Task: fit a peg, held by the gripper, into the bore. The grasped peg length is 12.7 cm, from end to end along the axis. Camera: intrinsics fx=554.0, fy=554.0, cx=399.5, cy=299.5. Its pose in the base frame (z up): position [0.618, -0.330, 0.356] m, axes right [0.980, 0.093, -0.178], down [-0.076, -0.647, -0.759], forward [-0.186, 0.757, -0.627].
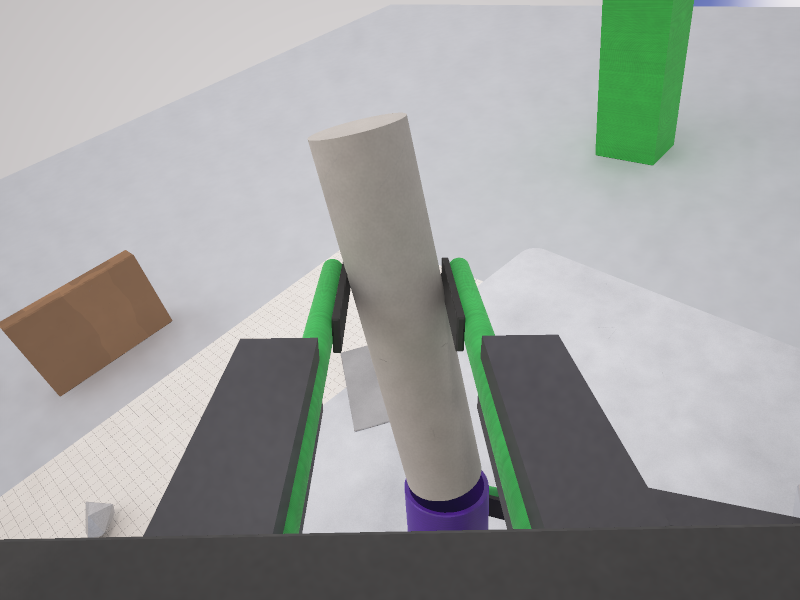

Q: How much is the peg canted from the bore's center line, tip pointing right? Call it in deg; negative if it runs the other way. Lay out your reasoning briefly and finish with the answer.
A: Tip at x=443, y=471
50 mm back along its center line: x=415, y=359
If it were straight, that would be at x=439, y=355
The difference has a component of 23.9 px left
At about 3.01 px/mm, that's 23.9 / 3.01 = 7.9 mm
Its tail end leans asin(7.9 / 50) = 9° that way, so its tip points right
=> 9
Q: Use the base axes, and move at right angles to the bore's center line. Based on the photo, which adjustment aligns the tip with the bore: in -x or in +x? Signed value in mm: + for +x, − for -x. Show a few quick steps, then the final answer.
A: Move right ≈ 0.7 mm, along [0.99, 0.06, -0.11]
Move away from the camera ≈ 2.8 mm, along [-0.09, 0.96, -0.25]
x: 0.7 × 0.99 + 2.8 × -0.09 = 0.4 mm
=> 0.4
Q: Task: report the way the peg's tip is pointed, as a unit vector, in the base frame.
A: [0.07, -0.23, -0.97]
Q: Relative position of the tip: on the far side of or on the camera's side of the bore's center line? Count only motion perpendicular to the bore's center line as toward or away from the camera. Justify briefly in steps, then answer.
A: Tip at x=443, y=471, bore at x=446, y=483
Gap along the axis ≈ 8.5 mm
Pushed straight in, it lands at x=444, y=489
Its miss has a component of 5.5 px towards the camera
Scale that way ≈ 1.93 px/mm
Offset = 5.5 / 1.93 = 2.8 mm
=> Camera's side
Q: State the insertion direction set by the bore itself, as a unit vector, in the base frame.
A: [-0.09, -0.26, -0.96]
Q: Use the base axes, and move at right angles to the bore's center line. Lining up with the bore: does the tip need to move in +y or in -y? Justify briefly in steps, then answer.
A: Move right ≈ 0.7 mm, along [0.99, 0.06, -0.11]
Move away from the camera ≈ 2.8 mm, along [-0.09, 0.96, -0.25]
y: 0.7 × 0.06 + 2.8 × 0.96 = 2.7 mm
=> +y
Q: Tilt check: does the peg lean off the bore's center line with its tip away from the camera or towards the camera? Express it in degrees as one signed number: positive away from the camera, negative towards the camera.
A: 1
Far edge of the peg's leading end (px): x=442, y=446
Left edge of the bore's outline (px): x=408, y=484
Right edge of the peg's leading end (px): x=481, y=466
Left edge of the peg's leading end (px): x=406, y=477
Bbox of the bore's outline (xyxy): [408, 458, 484, 512]
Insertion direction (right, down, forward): [0.06, 0.90, 0.42]
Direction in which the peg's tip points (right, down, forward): [0.22, 0.88, 0.42]
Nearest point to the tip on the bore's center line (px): x=445, y=466
